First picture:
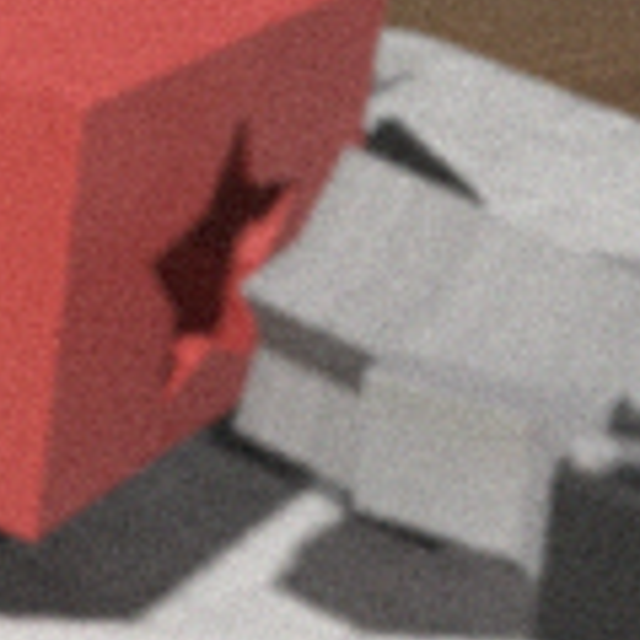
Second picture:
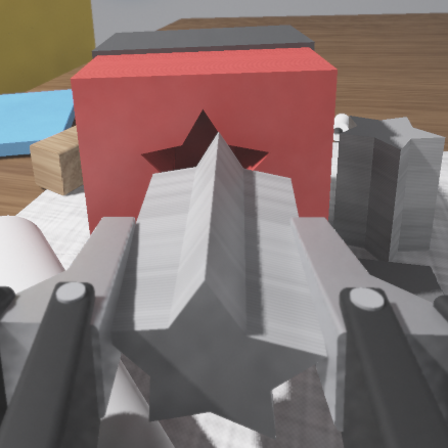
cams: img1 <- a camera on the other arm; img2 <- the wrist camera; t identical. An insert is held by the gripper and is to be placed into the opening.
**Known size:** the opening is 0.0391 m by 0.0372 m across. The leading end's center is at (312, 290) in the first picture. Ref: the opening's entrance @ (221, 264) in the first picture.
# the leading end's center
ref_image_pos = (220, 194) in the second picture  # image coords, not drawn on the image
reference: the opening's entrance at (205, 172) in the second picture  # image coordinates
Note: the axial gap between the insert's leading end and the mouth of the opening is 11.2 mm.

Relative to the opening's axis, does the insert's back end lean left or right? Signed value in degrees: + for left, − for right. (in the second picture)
5
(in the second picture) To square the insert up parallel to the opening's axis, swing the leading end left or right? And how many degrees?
left, 5°
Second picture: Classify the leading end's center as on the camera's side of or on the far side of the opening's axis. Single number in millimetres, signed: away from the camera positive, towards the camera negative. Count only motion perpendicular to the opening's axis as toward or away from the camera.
1.2
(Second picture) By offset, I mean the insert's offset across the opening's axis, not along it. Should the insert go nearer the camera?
Yes
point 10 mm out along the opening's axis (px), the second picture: (205, 188)
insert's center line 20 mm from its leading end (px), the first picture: (447, 355)
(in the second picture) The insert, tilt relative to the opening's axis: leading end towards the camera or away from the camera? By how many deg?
towards, 4°
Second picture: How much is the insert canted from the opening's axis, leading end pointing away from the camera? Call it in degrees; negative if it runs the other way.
-4
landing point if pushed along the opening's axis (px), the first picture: (236, 263)
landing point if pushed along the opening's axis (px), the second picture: (218, 175)
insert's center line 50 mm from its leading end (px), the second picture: (208, 365)
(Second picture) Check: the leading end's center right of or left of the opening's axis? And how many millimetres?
right, 4.2 mm
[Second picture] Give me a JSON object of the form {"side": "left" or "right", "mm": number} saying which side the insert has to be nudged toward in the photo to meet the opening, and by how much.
{"side": "left", "mm": 4.2}
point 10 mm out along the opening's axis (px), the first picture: (290, 289)
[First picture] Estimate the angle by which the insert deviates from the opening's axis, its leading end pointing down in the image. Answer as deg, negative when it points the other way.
-6
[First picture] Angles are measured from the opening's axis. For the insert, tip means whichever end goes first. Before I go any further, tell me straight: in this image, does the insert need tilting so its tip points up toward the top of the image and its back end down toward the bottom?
No
